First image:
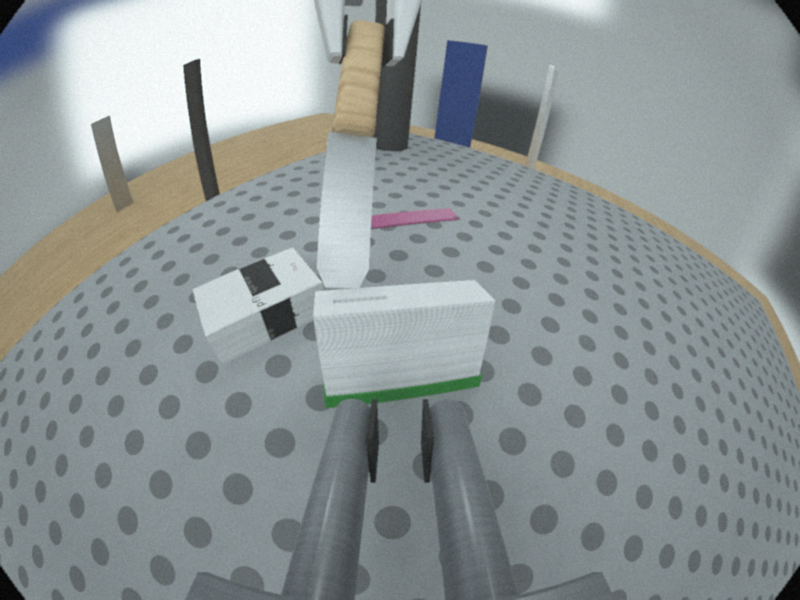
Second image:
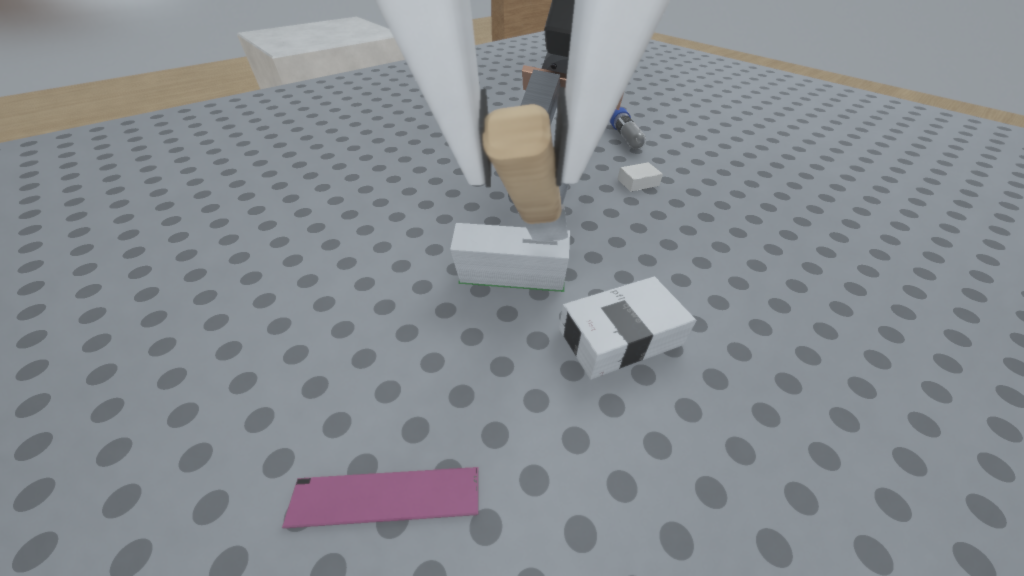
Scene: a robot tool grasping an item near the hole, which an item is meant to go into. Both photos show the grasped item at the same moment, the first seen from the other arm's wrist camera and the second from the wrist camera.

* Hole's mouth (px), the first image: (360, 299)
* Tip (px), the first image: (342, 287)
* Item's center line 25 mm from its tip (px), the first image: (344, 228)
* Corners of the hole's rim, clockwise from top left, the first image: (332, 299), (386, 295), (387, 299), (332, 303)
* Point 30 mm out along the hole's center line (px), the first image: (357, 230)
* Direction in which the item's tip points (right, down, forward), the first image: [-0.04, 1.00, 0.06]
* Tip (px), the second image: (551, 240)
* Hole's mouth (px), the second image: (539, 241)
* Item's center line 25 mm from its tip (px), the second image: (548, 230)
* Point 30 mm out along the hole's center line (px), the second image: (541, 212)
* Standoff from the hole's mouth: 0.0053 m
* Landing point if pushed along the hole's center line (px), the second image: (550, 244)
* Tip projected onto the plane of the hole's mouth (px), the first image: (342, 298)

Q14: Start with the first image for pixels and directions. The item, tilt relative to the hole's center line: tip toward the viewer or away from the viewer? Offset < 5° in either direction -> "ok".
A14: Toward

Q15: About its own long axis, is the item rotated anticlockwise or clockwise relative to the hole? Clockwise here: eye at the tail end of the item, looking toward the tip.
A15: Anticlockwise

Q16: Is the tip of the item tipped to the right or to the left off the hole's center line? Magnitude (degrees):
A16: 5° left

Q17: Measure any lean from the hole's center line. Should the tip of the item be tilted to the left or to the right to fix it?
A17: The tip should be tilted to the right.

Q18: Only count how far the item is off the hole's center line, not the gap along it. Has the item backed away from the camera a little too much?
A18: Yes

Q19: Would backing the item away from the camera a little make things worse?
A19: Yes

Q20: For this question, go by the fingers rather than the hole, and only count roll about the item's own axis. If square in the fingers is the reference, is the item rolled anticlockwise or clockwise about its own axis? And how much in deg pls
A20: 2° anticlockwise

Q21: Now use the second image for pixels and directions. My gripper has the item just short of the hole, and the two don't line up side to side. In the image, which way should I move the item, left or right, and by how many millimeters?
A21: Left, 7.2 mm

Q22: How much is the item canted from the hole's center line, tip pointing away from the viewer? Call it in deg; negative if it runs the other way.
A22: 24

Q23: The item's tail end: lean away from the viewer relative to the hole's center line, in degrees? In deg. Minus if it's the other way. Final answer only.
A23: -24
